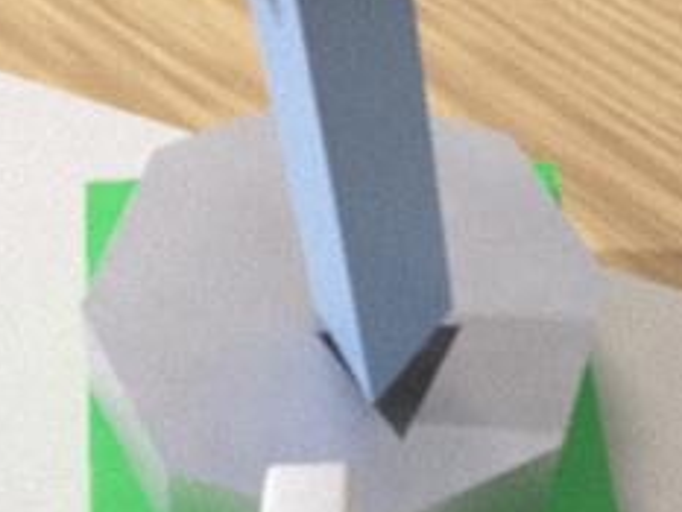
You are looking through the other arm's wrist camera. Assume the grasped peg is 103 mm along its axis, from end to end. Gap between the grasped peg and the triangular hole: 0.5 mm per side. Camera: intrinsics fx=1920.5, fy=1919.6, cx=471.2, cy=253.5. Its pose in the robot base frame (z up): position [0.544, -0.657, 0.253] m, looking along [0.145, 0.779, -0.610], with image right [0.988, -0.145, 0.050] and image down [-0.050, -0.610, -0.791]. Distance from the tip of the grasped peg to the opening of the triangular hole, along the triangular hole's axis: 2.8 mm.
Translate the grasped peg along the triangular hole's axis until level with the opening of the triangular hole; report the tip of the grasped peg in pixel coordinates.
[379, 347]
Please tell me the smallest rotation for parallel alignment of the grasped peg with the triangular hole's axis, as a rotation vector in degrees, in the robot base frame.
[7, 8, 3]
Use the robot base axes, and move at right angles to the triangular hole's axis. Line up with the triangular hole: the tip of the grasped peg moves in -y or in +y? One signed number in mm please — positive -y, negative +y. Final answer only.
3
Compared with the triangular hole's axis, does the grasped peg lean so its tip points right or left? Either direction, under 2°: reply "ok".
Right
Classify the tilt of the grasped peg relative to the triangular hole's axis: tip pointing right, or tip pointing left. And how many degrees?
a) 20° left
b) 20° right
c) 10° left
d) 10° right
d
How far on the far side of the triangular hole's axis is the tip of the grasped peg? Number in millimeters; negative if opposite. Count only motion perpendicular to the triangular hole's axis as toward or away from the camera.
3
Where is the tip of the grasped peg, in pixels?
[380, 338]
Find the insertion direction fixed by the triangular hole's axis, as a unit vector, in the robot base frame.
[0.00, 0.31, -0.95]
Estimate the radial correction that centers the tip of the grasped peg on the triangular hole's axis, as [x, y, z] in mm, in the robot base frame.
[2.0, -3.5, -1.1]
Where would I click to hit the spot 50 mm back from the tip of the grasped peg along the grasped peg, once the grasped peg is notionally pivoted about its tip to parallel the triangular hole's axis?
[398, 164]
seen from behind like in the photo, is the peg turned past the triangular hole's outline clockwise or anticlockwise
clockwise
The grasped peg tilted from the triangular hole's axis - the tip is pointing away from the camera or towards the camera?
Towards
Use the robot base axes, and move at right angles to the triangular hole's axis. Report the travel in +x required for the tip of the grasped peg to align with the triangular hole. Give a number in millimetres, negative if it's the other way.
2
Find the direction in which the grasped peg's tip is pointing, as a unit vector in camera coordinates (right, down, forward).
[0.07, 0.64, 0.77]
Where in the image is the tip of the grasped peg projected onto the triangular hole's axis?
[394, 356]
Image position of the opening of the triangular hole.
[393, 364]
